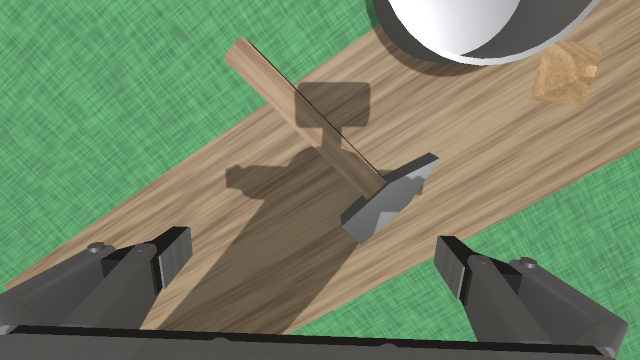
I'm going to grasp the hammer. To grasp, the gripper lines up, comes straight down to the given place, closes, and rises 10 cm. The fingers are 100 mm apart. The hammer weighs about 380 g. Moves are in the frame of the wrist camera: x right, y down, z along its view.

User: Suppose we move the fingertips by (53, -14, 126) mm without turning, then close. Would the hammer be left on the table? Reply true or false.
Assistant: false
